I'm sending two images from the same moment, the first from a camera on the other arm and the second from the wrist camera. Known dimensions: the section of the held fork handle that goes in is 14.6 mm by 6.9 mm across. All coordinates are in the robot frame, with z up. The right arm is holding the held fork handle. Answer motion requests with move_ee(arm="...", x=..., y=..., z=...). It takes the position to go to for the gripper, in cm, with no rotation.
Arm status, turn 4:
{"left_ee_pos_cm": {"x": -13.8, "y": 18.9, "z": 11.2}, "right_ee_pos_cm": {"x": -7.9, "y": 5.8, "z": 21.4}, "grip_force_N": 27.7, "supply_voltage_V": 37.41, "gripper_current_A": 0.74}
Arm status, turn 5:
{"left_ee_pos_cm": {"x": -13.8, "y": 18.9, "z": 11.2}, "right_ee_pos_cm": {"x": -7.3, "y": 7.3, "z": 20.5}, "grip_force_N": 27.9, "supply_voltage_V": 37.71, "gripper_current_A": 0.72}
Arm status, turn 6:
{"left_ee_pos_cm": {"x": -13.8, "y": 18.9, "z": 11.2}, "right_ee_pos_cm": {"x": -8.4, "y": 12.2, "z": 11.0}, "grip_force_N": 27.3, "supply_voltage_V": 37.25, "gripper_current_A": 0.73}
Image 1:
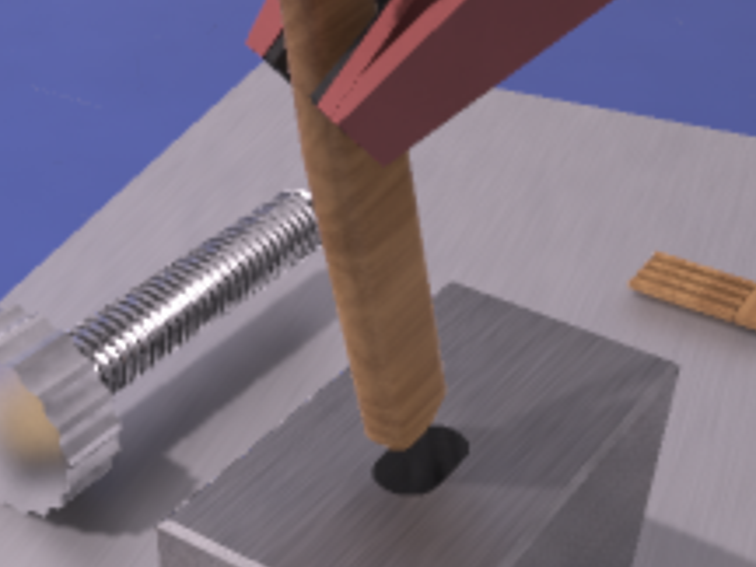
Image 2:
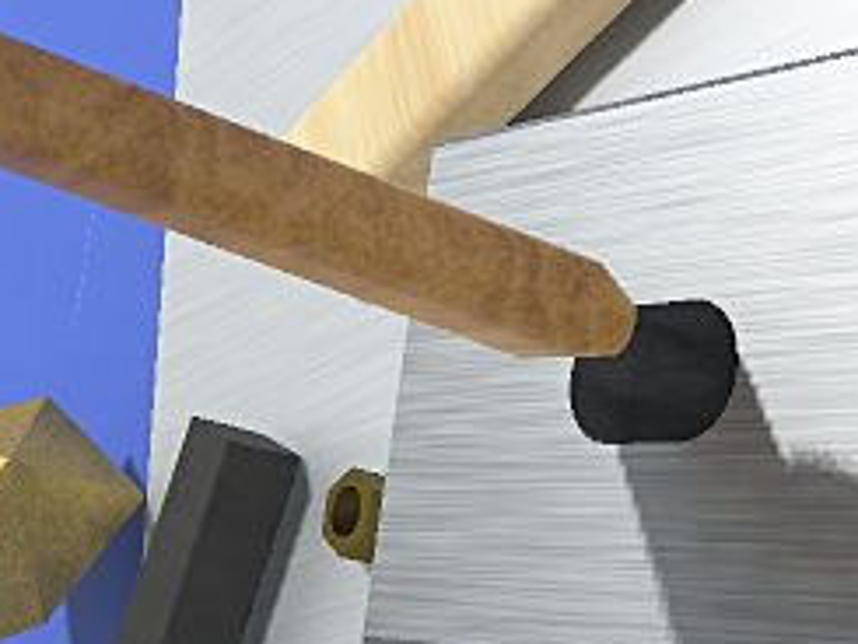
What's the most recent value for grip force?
27.3 N

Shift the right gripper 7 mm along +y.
move_ee(arm="right", x=-8.4, y=12.9, z=11.0)
